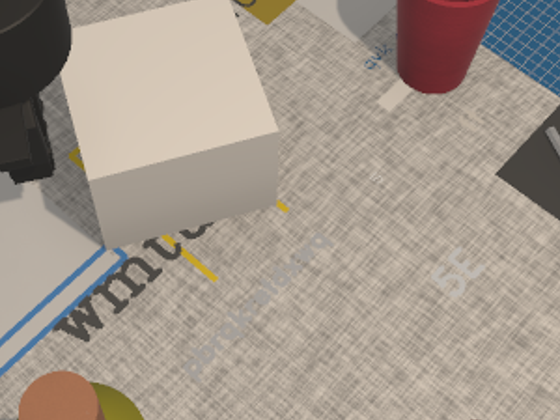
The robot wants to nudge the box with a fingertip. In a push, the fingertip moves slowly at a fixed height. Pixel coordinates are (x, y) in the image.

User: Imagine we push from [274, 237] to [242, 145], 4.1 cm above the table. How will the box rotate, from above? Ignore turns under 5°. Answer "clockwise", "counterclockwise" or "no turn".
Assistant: counterclockwise

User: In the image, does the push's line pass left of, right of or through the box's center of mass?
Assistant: Right of it

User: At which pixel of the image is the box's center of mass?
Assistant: [166, 121]

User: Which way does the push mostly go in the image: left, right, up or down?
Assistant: up
